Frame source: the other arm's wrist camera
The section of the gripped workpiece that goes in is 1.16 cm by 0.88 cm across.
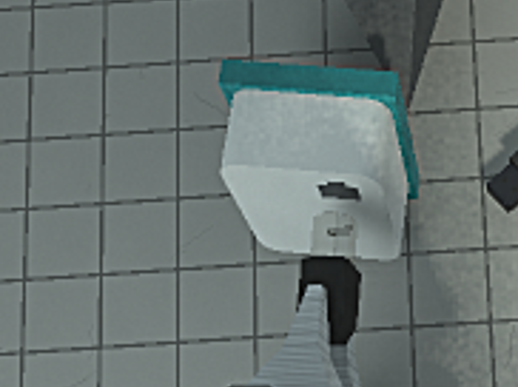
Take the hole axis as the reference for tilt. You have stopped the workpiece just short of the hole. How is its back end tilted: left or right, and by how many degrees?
Right, 3°
